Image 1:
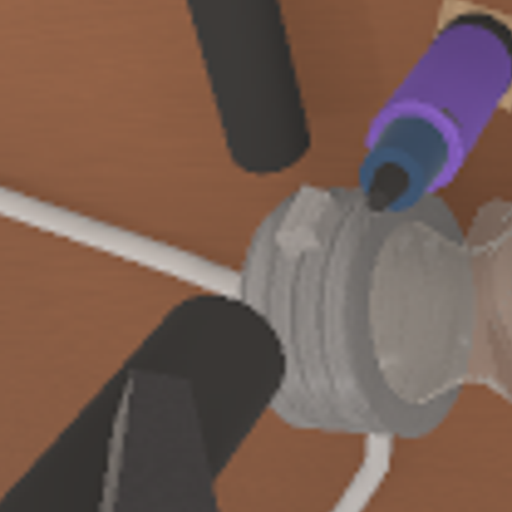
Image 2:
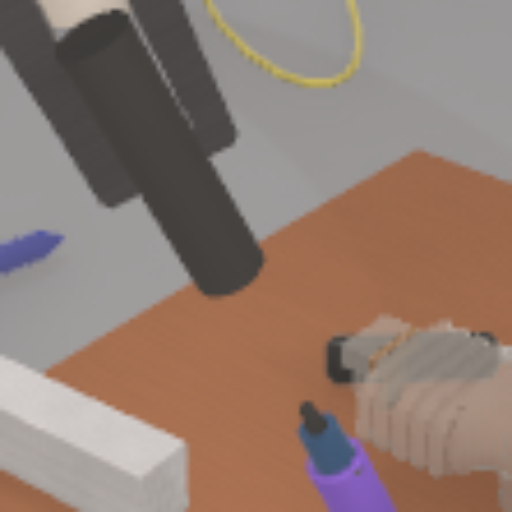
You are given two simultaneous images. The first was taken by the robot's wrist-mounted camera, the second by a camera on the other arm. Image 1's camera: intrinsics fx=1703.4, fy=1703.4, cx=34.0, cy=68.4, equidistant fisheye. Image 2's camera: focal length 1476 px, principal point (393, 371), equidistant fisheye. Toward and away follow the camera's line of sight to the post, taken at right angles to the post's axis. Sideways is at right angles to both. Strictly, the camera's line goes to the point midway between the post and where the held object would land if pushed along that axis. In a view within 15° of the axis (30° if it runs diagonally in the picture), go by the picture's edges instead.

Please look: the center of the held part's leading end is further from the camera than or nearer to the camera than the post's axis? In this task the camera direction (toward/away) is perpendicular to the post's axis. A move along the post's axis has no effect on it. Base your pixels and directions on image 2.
nearer
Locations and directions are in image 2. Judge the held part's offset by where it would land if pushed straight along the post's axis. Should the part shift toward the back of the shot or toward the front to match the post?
Toward the back
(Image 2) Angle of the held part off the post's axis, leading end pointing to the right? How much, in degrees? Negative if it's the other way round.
2
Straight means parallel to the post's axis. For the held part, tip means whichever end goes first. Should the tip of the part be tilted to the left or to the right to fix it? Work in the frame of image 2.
The tip should be tilted to the left.
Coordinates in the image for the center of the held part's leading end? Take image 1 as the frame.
(222, 354)
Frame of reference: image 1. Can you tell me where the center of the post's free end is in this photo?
(376, 201)
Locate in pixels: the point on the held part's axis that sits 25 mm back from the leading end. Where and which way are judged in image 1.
(115, 486)
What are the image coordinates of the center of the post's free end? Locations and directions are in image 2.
(305, 406)
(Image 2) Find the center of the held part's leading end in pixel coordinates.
(230, 271)
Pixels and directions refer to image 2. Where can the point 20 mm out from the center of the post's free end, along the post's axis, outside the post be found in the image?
(266, 336)
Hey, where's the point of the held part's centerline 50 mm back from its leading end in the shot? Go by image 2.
(99, 49)
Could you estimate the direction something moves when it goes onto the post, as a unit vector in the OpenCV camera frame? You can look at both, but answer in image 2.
[0.32, 0.67, 0.67]
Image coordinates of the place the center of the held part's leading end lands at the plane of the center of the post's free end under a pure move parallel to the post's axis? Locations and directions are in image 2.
(311, 418)
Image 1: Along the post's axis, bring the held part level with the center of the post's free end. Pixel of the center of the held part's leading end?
(347, 188)
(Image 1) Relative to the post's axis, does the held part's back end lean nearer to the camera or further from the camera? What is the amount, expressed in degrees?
nearer, 2 degrees
